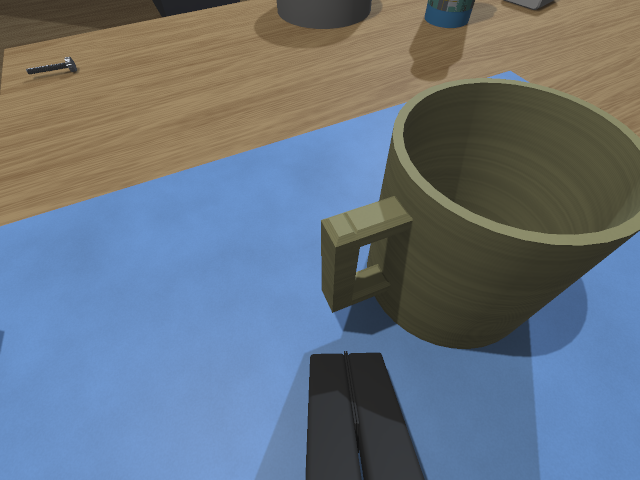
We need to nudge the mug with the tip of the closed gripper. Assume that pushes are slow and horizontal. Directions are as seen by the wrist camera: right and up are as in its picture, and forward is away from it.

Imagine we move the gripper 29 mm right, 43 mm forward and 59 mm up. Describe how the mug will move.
It slides, and turns clockwise by about 45° (seen from above).
